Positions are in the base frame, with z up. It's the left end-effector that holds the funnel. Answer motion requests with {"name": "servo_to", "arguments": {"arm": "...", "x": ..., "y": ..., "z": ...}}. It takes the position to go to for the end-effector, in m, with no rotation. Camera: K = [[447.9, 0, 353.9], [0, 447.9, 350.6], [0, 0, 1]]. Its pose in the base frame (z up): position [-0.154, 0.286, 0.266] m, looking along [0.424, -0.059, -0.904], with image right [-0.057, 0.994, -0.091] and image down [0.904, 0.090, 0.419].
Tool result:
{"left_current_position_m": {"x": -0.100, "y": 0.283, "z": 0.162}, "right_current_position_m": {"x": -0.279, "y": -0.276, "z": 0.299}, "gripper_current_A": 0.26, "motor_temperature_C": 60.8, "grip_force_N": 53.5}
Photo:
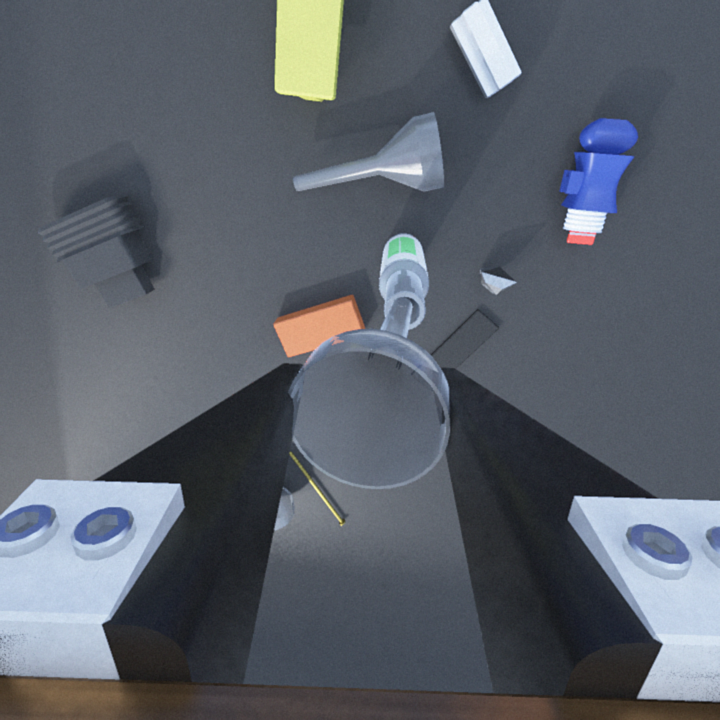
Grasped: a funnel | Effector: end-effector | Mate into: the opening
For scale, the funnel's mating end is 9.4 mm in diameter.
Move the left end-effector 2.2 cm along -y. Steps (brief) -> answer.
Now at {"x": -0.100, "y": 0.283, "z": 0.162}
Move by {"x": 0.000, "y": -0.022, "z": 0.000}
x: -0.100 + 0.000 = -0.100
y: 0.283 - 0.022 = 0.261
z: 0.162 + 0.000 = 0.162
Answer: {"name": "servo_to", "arguments": {"arm": "left", "x": -0.100, "y": 0.261, "z": 0.162}}
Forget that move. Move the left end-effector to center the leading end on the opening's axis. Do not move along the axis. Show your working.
Now at {"x": -0.100, "y": 0.283, "z": 0.162}
Move by {"x": 0.005, "y": 0.002, "z": 0.000}
x: -0.100 + 0.005 = -0.095
y: 0.283 + 0.002 = 0.285
z: 0.162 + 0.000 = 0.162
Answer: {"name": "servo_to", "arguments": {"arm": "left", "x": -0.095, "y": 0.285, "z": 0.162}}
